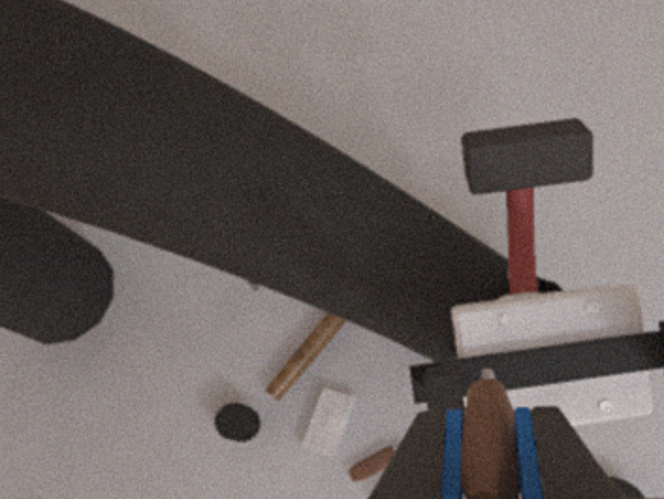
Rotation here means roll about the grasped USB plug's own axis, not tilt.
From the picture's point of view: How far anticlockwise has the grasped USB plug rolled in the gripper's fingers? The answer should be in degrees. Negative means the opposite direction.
18

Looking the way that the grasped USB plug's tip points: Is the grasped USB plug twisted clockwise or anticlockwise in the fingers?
anticlockwise

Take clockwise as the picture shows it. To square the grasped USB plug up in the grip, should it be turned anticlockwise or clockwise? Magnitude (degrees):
clockwise, 18 deg
